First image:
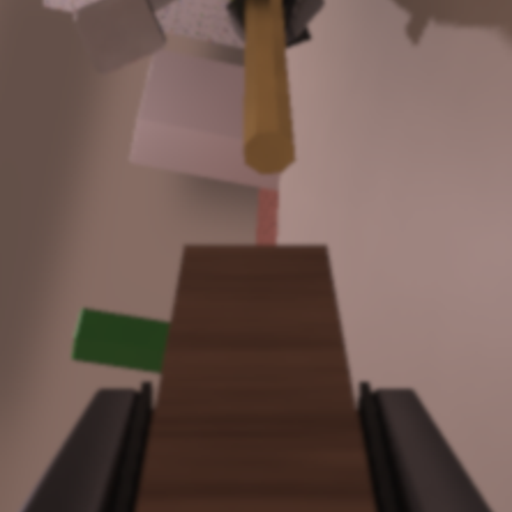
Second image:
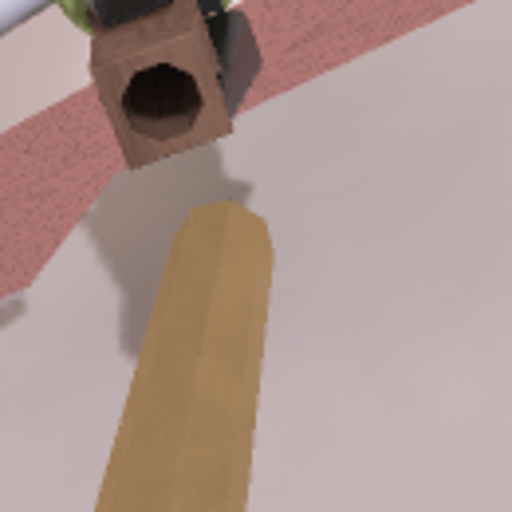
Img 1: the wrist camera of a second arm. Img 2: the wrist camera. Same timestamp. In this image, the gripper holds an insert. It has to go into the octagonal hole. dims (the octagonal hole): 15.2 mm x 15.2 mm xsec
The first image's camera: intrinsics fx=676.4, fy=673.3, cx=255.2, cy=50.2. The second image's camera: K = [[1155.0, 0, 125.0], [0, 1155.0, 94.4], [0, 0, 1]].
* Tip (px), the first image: (269, 153)
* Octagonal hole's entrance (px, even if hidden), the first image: (255, 303)
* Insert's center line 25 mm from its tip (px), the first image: (267, 101)
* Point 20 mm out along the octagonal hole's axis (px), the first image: (255, 234)
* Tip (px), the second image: (224, 244)
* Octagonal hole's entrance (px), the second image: (162, 102)
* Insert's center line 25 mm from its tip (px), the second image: (205, 339)
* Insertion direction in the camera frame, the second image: [-0.01, -0.28, 0.96]
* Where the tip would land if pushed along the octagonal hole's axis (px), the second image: (194, 108)
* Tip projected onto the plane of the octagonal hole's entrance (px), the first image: (277, 331)
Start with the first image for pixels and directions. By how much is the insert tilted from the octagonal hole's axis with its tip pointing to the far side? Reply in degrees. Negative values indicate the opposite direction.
11
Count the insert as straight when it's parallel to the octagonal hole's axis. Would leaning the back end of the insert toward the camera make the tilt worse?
Yes
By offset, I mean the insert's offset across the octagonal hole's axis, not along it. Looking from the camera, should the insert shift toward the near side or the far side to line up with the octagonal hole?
Near side
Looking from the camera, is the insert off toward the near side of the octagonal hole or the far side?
Far side
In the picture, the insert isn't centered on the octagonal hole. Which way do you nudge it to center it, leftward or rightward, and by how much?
Leftward, 3.4 mm
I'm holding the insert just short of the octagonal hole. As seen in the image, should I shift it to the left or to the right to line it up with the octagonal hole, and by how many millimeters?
To the left, 3.4 mm
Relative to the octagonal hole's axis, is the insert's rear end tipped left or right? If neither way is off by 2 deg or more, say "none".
none
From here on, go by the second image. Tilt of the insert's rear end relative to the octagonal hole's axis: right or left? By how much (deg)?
11 deg left
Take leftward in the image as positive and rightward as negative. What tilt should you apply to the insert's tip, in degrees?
11°
